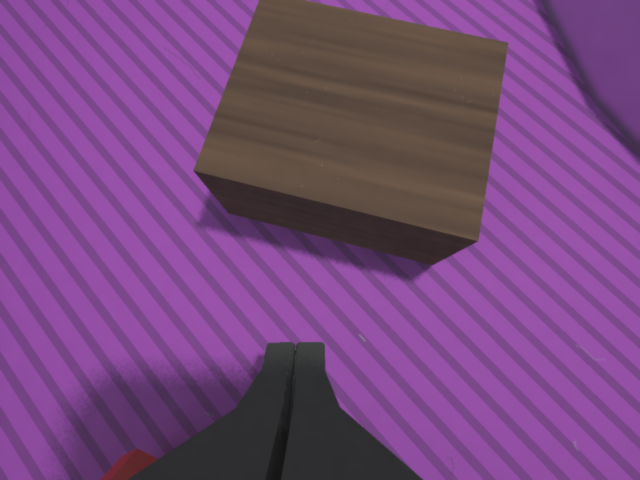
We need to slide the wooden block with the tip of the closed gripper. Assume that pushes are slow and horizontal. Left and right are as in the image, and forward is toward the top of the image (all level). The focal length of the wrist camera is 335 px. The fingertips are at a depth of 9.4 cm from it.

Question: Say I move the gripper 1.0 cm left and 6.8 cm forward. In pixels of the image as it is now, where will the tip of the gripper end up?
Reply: [268, 145]

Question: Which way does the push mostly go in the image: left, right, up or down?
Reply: up

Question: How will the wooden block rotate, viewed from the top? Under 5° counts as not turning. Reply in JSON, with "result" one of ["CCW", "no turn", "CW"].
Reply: {"result": "CW"}

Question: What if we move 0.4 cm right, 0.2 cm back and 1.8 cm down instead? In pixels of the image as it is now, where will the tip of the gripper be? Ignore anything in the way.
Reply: [312, 363]

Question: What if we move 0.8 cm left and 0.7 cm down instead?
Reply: [271, 359]
